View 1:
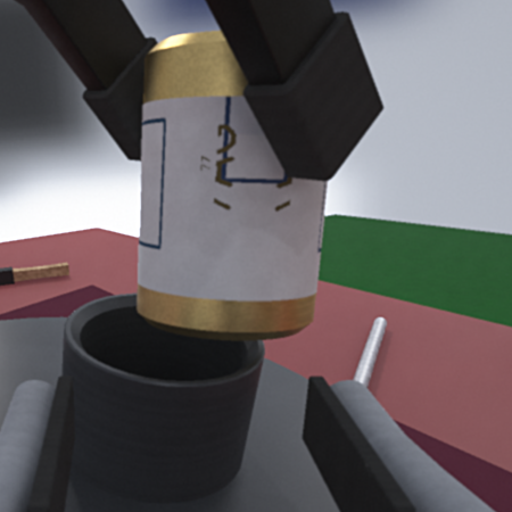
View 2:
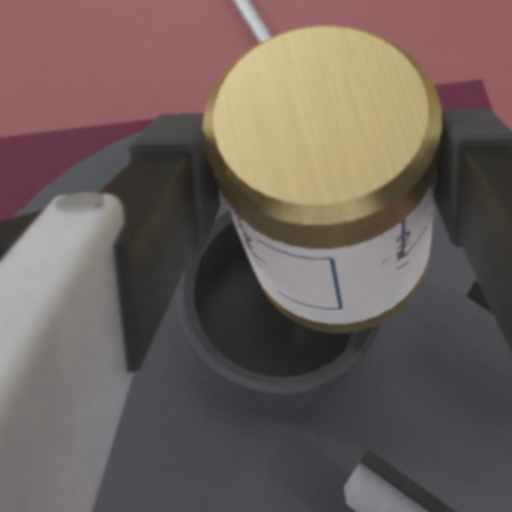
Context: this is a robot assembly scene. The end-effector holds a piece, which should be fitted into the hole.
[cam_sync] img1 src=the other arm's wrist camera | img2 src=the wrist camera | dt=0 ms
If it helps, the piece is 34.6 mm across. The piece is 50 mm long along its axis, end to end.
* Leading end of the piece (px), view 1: x=222, y=321
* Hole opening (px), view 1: x=164, y=332
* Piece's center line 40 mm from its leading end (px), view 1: x=237, y=109
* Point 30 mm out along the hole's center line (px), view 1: x=182, y=192
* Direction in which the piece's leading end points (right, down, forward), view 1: [-0.03, 0.97, 0.25]
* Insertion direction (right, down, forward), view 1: [-0.08, 0.88, 0.46]
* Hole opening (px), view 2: x=283, y=285
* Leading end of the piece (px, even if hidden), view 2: x=342, y=252
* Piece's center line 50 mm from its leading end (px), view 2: x=320, y=111
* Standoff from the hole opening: 6.3 mm
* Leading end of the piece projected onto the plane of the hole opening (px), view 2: x=337, y=262
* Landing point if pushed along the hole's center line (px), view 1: x=218, y=349
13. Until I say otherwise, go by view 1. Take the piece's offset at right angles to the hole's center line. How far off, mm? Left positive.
-11.5 mm
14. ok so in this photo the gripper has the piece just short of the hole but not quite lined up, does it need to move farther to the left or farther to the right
farther to the left
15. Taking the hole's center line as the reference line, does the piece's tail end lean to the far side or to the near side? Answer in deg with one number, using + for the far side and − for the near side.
12
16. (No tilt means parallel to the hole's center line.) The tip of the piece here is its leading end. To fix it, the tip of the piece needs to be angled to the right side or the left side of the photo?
It needs to be angled to the left side.
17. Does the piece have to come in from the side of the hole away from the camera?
No
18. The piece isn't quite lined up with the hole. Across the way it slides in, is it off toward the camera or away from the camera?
toward
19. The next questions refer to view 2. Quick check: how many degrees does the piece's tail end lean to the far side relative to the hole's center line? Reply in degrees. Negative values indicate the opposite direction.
0
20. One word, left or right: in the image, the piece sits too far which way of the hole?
right
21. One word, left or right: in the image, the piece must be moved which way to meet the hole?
left
